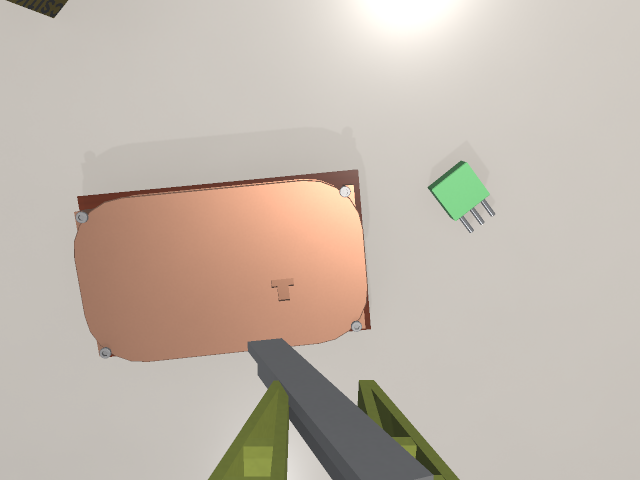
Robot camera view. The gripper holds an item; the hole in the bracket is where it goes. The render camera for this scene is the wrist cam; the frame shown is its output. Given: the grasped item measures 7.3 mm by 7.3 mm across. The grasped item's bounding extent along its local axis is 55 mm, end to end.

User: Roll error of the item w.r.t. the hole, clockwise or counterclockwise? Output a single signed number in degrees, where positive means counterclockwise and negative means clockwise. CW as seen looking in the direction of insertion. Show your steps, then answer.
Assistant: Across its tip, its midline runs from (247, 359) to (281, 355)
Matched to the hole, that would run from (247, 360) to (281, 353)
So it's rolled about 6° clockwise
Final answer: -6
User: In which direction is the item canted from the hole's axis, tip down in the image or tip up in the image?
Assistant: Down
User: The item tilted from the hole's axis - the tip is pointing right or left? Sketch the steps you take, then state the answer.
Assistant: Tip at (265, 357)
30 mm back along its center line: (315, 416)
If it were straight, that would be at (251, 439)
The difference has a component of 64.3 px right
At about 6.85 px/mm, that's 64.3 / 6.85 = 9.4 mm
Its back end leans asin(9.4 / 30) = 18° that way, so its tip points left
Final answer: Left
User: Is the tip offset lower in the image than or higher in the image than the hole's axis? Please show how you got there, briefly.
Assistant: Tip at (265, 357), hole at (283, 290)
Gap along the axis ≈ 72.8 mm
Pushed straight in, it lands at (278, 276)
Its miss has a component of 14.0 px up in the image
Scale that way ≈ 2.7 px/mm
Offset = 14.0 / 2.7 = 5.2 mm
Final answer: Higher
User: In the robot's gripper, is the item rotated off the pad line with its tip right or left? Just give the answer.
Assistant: Left
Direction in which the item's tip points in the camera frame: [-0.35, -0.06, 0.93]
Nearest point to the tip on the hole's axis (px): (272, 380)
